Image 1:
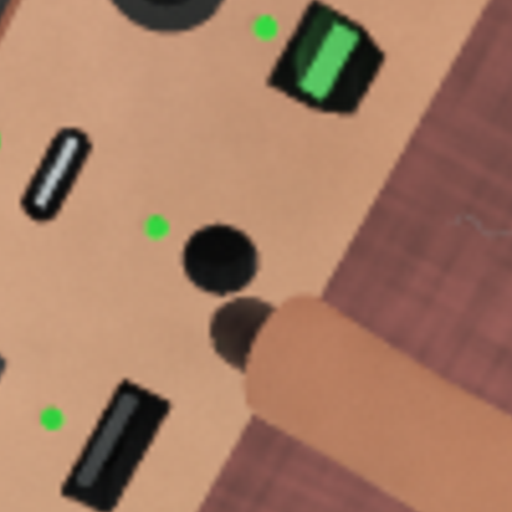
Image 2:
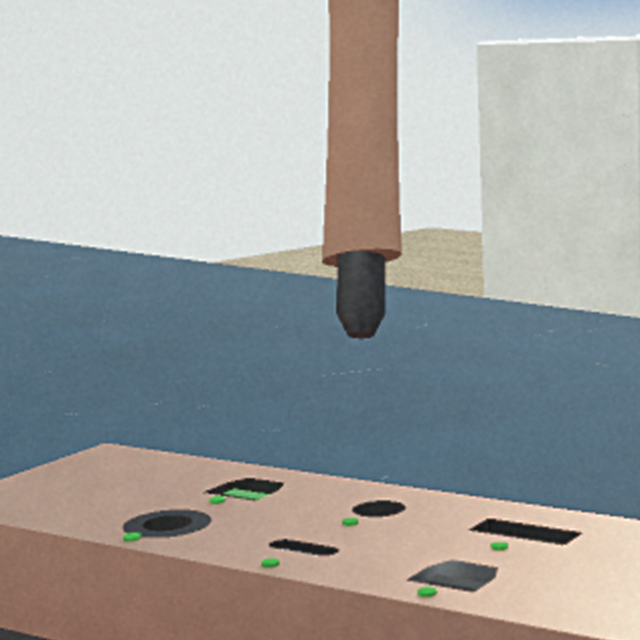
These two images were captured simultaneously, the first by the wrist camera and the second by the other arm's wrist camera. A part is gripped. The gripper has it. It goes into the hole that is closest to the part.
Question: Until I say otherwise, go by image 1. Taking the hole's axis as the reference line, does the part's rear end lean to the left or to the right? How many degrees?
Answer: 25° right
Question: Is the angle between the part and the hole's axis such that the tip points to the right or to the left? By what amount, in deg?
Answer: 25° left
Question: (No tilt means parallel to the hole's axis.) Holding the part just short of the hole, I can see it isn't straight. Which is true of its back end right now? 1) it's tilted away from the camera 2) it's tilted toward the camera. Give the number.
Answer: 1
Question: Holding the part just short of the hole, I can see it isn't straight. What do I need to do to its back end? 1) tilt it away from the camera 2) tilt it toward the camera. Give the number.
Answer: 2
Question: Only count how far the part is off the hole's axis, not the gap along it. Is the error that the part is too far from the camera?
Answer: No
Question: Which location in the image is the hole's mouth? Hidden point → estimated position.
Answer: (220, 260)
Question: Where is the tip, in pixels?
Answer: (228, 321)
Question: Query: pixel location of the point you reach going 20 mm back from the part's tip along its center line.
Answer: (352, 397)
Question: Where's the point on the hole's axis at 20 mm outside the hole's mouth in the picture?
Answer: (228, 330)
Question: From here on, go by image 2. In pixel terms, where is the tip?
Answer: (360, 335)
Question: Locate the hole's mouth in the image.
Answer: (378, 508)
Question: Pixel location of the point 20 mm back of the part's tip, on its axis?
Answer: (362, 176)
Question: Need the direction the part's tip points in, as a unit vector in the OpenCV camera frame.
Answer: [0.01, 0.97, -0.26]
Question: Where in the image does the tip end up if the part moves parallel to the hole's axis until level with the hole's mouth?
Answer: (368, 508)
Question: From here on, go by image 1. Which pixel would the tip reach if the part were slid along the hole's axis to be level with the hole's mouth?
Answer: (220, 246)
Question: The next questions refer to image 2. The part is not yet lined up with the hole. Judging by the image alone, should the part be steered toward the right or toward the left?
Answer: Toward the right
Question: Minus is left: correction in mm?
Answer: 1.2 mm
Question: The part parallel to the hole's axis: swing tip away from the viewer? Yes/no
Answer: Yes
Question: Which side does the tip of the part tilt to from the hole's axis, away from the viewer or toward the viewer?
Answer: Toward
